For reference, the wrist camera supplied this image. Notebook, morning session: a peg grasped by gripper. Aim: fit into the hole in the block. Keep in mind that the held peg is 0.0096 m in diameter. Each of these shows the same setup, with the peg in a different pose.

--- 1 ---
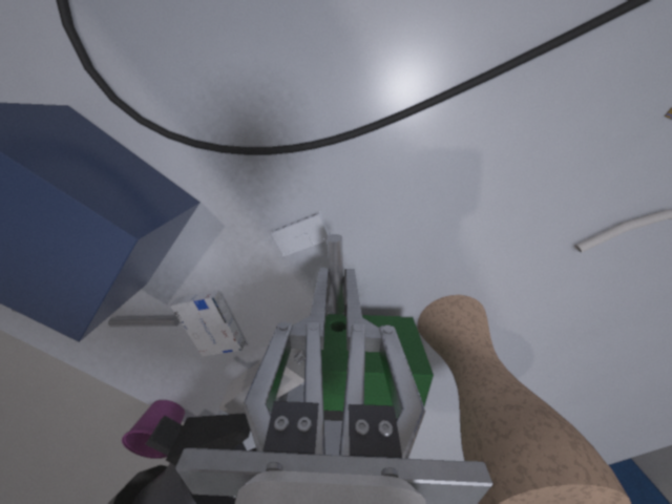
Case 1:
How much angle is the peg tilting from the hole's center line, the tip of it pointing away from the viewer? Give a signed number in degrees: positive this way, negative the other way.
8
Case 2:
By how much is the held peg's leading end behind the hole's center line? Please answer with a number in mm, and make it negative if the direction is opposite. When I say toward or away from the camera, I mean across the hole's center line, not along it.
-1.6
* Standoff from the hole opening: 17.0 mm

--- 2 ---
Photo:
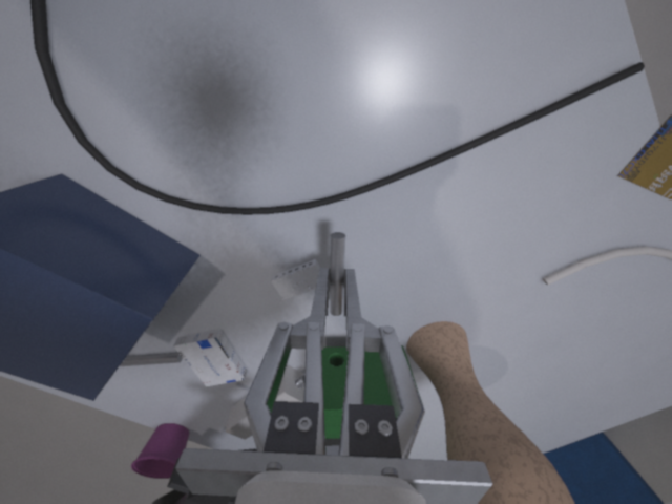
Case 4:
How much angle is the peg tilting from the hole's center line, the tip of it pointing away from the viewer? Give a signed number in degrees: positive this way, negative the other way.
0
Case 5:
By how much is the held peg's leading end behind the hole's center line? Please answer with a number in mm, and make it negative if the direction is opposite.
-1.4
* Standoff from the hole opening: 56.7 mm

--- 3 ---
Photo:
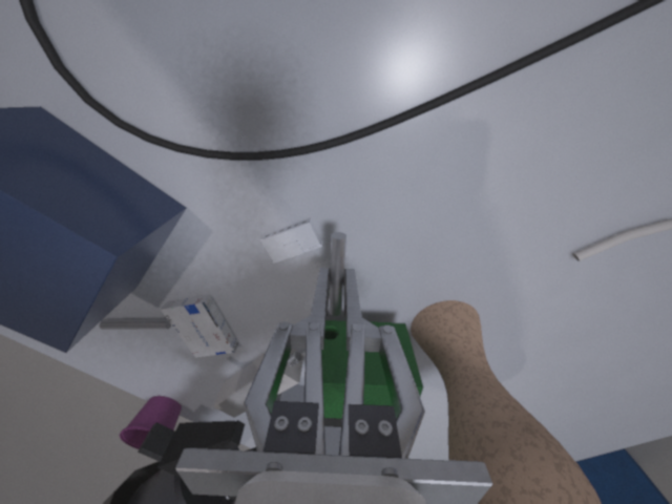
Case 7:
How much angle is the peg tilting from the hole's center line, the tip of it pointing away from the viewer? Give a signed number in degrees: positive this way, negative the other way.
0
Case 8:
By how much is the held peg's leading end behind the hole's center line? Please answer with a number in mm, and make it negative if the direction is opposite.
1.5
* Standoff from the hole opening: 20.9 mm
